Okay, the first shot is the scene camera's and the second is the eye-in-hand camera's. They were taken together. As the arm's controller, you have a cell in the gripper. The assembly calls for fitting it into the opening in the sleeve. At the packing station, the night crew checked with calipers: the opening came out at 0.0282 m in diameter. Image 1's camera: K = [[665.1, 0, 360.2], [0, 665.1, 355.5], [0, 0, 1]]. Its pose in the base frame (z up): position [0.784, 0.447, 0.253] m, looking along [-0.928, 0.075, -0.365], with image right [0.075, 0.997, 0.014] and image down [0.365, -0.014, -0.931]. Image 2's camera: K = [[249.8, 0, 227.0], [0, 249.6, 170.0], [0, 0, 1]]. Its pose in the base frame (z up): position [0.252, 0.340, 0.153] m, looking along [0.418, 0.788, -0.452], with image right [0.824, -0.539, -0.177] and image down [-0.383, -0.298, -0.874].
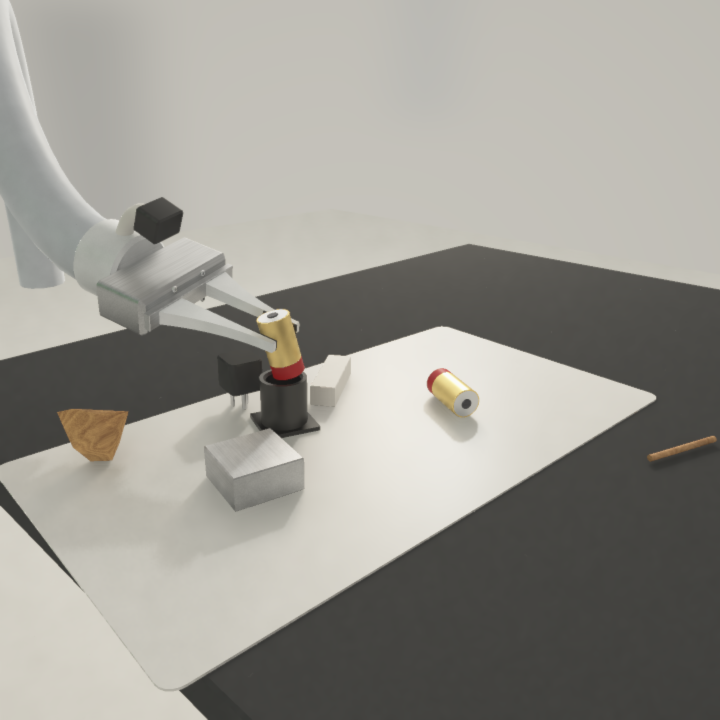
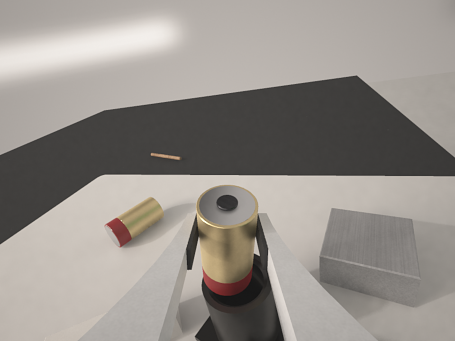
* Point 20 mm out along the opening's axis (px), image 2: (230,251)
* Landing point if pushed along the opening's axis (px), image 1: (289,375)
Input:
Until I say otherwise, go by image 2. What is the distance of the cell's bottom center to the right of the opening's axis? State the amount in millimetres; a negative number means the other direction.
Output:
-4
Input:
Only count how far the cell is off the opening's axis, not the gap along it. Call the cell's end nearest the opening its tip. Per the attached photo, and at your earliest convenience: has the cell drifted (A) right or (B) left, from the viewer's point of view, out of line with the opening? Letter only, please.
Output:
B
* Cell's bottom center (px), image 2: (227,271)
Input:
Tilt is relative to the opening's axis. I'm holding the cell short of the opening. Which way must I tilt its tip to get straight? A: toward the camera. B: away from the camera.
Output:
A
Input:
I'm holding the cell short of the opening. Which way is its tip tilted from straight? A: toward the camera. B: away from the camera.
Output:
B
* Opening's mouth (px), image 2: (236,278)
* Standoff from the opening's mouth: 3 mm
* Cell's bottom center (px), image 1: (289,372)
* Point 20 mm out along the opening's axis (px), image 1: (282,353)
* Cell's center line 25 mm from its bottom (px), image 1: (281,344)
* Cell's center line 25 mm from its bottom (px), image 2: (227,242)
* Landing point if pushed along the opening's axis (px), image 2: (228,275)
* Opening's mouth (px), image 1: (283,376)
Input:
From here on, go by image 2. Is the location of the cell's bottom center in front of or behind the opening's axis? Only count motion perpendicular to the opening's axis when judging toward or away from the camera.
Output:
Behind
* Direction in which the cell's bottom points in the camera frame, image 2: [0.00, 0.81, 0.59]
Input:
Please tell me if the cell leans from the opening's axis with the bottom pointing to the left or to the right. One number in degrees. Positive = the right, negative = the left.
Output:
-8.3
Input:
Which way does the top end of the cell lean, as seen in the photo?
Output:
Right
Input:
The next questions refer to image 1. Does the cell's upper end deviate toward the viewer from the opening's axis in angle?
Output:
Yes
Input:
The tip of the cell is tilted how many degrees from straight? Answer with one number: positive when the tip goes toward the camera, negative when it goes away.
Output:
-3.2°
